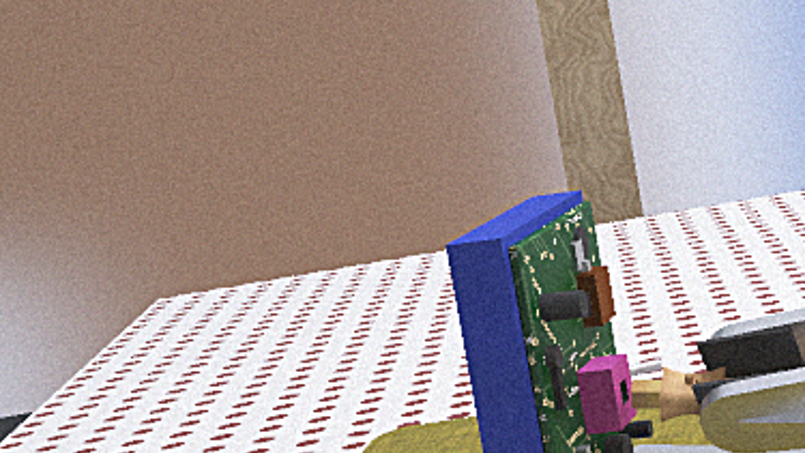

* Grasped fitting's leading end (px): x=632, y=394
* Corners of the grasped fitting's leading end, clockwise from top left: x=632, y=379, x=633, y=396, x=631, y=408, x=630, y=391
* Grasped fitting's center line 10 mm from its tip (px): x=680, y=394
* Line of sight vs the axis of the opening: 74 degrees
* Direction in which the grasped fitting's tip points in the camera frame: [-1.00, 0.00, 0.01]
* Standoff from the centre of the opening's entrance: 2.0 mm
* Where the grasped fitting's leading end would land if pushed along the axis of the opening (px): x=622, y=395
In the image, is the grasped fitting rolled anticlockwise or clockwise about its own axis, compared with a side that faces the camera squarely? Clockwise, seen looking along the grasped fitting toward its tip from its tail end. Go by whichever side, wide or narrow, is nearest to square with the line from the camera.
Anticlockwise
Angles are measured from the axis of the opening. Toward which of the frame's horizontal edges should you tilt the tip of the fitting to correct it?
Toward the bottom edge
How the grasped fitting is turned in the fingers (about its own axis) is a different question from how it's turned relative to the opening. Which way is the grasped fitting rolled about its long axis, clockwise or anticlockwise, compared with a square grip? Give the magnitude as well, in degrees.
Hard to tell from this view: probably between 45 degrees clockwise and 4 degrees anticlockwise. A closer look or another angle would help.
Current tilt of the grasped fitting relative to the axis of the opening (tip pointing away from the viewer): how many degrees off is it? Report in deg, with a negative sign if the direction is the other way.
-9
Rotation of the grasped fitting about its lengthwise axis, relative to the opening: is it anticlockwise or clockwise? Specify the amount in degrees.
Can't tell exactly from this view: probably between 10 degrees clockwise and 38 degrees anticlockwise. A closer look or another angle would help.
